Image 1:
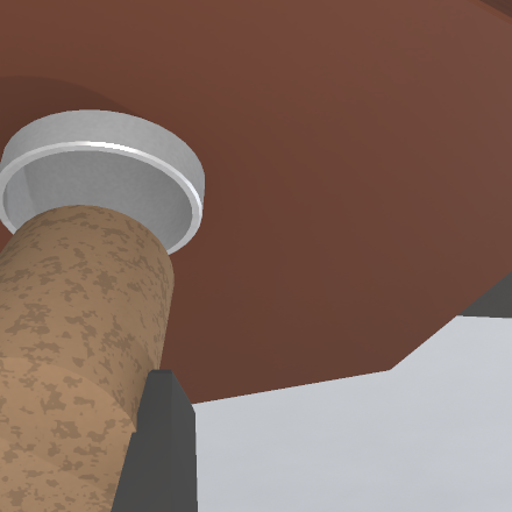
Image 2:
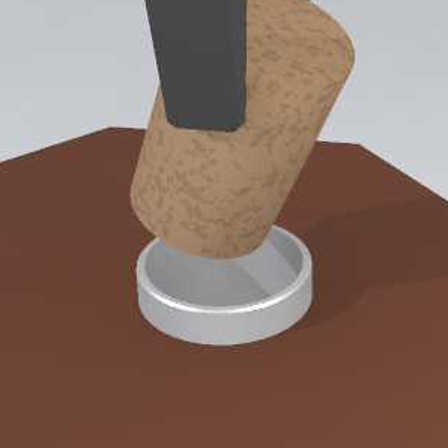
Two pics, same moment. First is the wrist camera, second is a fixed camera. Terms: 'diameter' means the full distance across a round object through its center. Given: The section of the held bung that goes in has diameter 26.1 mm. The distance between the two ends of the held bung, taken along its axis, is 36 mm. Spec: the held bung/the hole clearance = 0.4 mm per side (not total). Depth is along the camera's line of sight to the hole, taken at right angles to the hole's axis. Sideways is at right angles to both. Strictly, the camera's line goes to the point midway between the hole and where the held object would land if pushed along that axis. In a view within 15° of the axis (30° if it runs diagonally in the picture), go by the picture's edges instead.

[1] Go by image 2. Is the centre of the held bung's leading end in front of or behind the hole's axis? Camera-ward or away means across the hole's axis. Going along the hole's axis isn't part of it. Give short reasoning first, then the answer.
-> Image 2: leading end at [199, 209], hole at [223, 261]
Image 1: leading end at [89, 275], hole at [100, 210]
Let g be the gap along the axis, d the offset away from image 2's camera, and s the offset to the right in image 2
s ≈ -3.6 mm
In image 2 it looks 8.9 mm out along the axis: 0.84 g + 0.54 d = 8.9
In image 1 it looks 0.2 mm across the axis (right is positive): -0.72 d - 0.69 s = 0.2
Solving: g = 8.6 mm, d = 3.2 mm
=> behind
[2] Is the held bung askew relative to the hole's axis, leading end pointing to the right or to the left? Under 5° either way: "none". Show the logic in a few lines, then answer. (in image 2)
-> Leading end at [199, 209]
30 mm back along its center line: [256, 64]
If it were straight, that would be at [191, 44]
The difference has a component of 63.8 px to the right
At about 6.44 px/mm, that's 63.8 / 6.44 = 9.9 mm
Its back end leans asin(9.9 / 30) = 19° that way, so its leading end points to the left
=> left
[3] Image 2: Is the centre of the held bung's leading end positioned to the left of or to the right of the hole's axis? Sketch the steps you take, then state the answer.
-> Leading end at [199, 209], hole at [223, 261]
Gap along the axis ≈ 8.5 mm
Pushed straight in, it lands at [201, 252]
Its miss has a component of 21.3 px to the left
Scale that way ≈ 5.88 px/mm
Offset = 21.3 / 5.88 = 3.6 mm
=> left
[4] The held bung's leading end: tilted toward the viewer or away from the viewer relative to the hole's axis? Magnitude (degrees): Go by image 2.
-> away, 9°
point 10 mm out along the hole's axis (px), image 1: [90, 264]
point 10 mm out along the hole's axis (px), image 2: [221, 210]
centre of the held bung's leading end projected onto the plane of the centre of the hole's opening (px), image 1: [97, 230]
